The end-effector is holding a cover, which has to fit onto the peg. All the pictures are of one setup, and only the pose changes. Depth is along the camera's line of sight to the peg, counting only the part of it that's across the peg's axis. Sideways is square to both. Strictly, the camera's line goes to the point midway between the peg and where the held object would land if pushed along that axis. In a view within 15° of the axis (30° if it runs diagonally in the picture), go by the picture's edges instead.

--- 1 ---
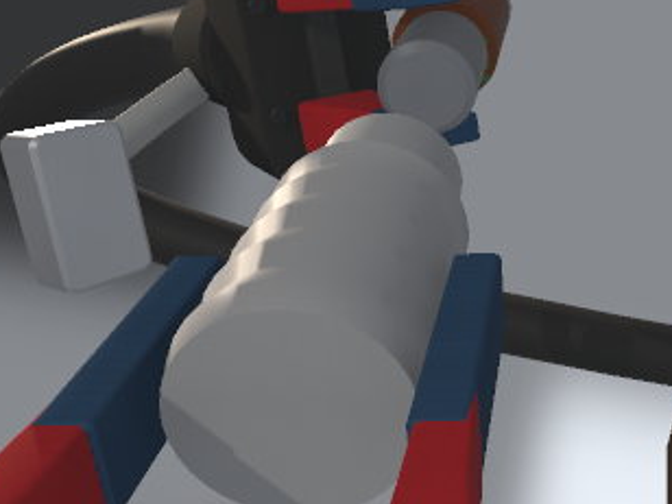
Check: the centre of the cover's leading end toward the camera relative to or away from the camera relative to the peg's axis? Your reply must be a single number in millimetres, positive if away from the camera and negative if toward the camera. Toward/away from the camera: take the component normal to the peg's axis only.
8
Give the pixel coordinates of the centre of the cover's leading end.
(390, 178)
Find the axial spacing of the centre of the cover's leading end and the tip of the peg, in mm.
30 mm

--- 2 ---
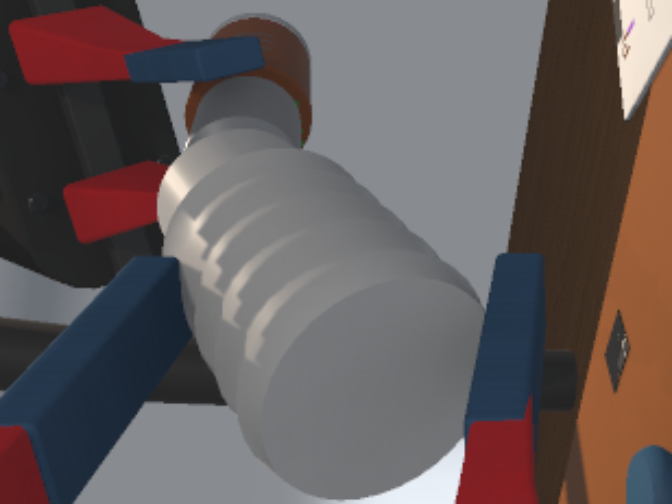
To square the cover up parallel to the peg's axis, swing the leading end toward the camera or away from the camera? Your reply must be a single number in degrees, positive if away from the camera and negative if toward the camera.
-5
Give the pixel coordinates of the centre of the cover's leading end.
(237, 198)
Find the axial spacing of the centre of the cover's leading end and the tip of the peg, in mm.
12 mm

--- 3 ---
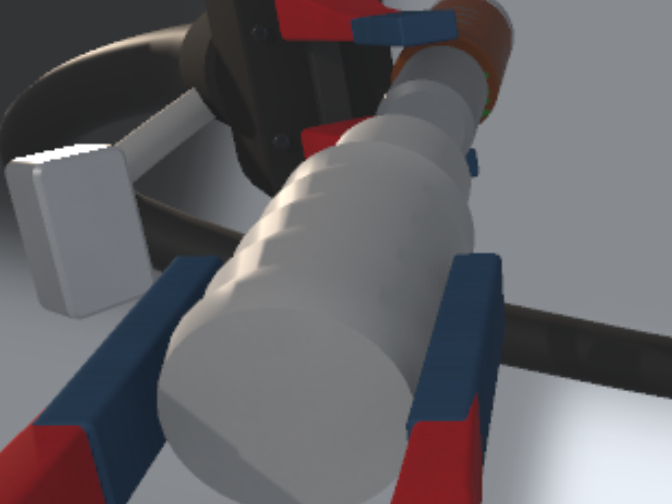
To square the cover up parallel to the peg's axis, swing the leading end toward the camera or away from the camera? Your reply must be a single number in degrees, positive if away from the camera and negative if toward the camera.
0
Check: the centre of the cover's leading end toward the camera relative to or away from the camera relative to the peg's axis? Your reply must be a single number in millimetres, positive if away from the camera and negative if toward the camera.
0
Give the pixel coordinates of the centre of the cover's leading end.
(400, 180)
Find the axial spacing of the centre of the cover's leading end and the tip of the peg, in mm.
26 mm

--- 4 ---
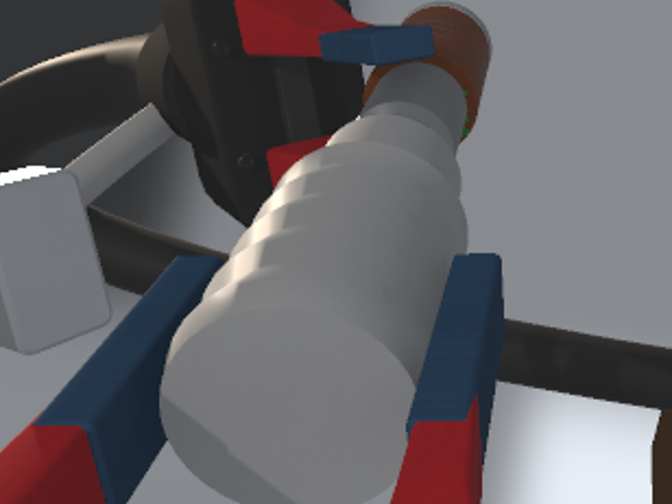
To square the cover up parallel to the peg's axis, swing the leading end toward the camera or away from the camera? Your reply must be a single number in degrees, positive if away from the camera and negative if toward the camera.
0
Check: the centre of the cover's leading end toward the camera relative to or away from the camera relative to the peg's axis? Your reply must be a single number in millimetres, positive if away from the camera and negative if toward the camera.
0
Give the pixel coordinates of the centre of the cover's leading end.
(390, 180)
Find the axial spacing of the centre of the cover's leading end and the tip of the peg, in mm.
12 mm

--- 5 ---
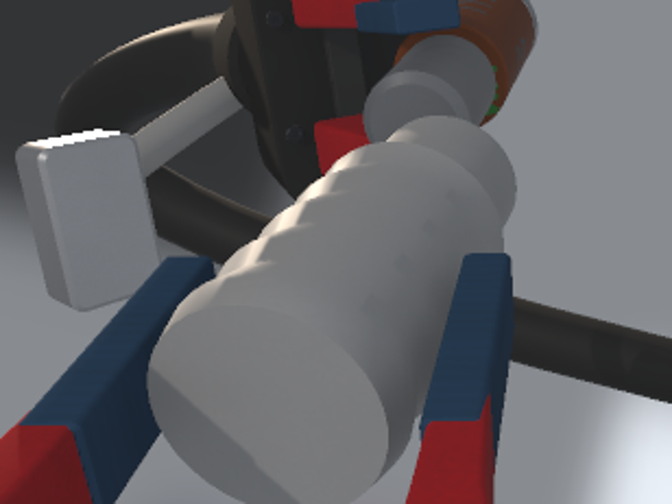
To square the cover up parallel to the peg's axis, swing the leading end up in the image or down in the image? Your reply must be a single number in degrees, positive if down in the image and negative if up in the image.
0
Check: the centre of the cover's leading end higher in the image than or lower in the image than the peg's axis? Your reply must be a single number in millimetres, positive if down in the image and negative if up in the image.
8
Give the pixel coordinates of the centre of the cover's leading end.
(448, 181)
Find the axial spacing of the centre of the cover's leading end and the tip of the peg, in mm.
9 mm

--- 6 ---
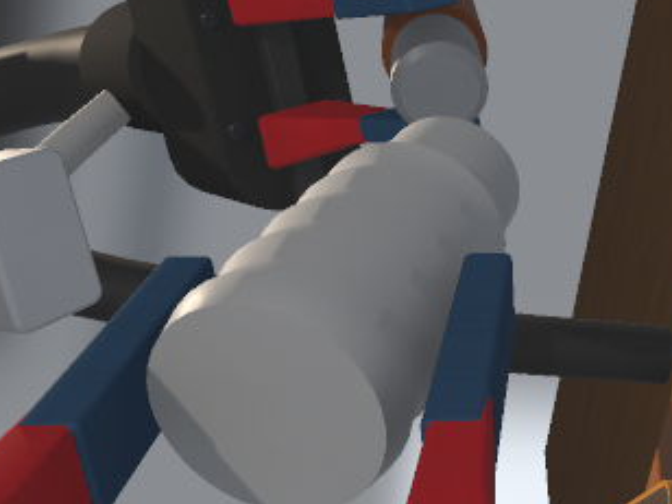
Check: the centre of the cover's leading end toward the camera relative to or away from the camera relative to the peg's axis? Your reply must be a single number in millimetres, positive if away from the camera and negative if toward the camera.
6
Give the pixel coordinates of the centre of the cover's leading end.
(451, 182)
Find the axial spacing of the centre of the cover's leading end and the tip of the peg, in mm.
36 mm

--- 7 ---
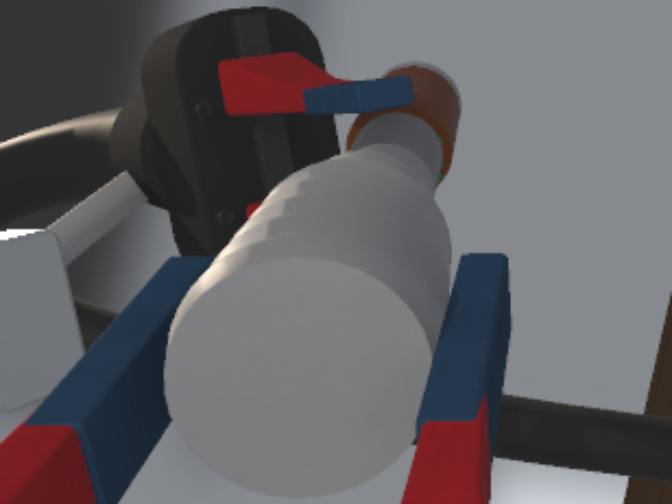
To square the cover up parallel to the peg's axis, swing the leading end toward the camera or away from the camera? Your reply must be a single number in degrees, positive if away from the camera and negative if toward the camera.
-6
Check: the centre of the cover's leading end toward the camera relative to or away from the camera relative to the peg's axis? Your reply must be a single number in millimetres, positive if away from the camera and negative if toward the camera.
-4
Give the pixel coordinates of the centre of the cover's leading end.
(365, 218)
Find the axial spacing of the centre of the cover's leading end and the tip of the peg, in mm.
25 mm

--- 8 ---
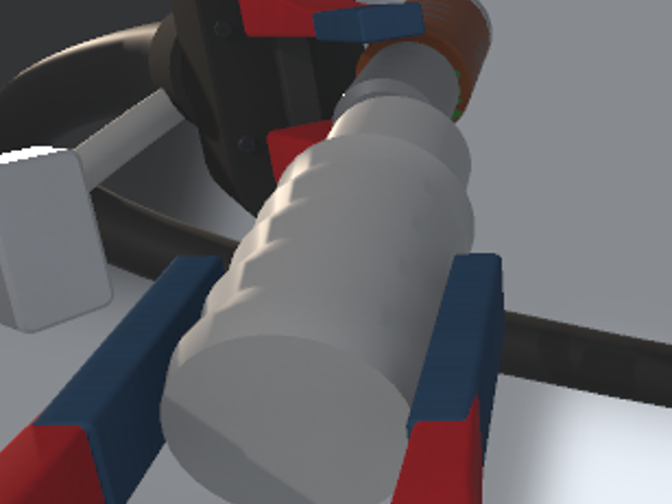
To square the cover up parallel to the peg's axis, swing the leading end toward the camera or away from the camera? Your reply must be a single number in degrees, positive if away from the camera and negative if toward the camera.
5
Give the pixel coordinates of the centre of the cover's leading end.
(399, 160)
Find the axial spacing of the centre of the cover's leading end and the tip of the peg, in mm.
11 mm
